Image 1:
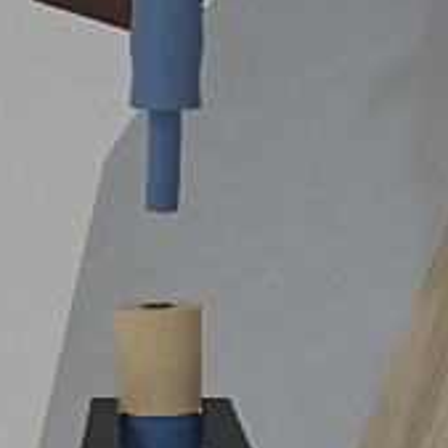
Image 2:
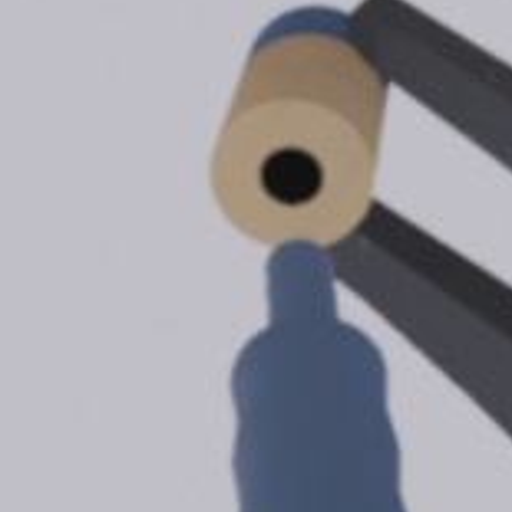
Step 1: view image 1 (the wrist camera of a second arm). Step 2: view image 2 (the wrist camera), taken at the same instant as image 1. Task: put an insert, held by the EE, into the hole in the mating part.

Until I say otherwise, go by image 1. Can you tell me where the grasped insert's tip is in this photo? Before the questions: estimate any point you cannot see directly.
(162, 209)

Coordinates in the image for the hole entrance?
(157, 306)

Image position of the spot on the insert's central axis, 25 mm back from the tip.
(167, 16)

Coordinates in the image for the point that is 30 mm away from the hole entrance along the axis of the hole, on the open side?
(154, 88)

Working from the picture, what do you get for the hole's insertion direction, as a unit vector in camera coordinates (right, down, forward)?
[0.02, 0.97, 0.23]

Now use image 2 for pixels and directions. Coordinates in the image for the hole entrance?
(291, 176)

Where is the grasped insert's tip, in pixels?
(298, 266)

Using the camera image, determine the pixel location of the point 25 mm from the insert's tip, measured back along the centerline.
(319, 494)

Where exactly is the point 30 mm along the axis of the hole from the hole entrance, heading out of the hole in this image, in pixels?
(240, 374)

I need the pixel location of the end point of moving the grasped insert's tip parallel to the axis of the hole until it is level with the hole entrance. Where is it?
(316, 185)

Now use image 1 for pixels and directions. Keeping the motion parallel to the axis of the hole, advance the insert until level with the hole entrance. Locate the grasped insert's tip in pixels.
(163, 307)

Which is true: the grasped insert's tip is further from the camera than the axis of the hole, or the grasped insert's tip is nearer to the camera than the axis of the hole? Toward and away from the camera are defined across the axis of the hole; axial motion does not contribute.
Nearer

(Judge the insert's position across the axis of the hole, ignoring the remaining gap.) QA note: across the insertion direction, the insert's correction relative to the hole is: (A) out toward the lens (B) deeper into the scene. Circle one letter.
B

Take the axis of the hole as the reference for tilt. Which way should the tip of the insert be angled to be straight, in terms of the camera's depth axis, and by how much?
Toward the camera, 9°

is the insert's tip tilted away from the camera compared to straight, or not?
yes

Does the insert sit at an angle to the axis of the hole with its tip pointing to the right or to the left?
Left

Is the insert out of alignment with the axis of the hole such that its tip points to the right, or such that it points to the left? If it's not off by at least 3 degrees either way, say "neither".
neither

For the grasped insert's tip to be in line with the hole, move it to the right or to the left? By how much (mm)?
Left, 1 mm

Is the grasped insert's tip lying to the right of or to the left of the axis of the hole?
Right
